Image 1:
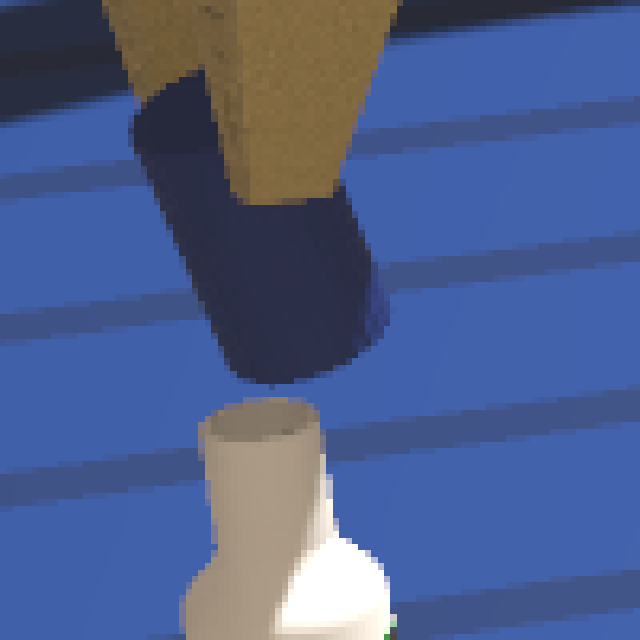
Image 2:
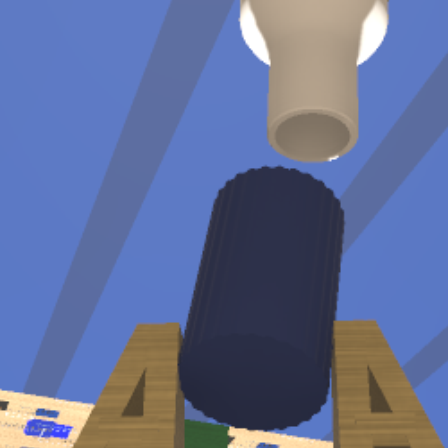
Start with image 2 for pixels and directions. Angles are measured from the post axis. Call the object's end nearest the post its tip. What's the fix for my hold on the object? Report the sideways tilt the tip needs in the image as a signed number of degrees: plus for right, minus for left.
-5°

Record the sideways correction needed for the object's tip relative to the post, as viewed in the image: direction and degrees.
Left, 5°

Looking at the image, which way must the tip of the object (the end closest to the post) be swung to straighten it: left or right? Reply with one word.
left

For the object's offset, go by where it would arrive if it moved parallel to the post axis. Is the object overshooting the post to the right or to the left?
left

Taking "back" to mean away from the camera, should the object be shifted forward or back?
forward

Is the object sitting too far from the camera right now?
Yes

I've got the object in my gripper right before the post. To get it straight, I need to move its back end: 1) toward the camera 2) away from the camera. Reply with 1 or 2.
2
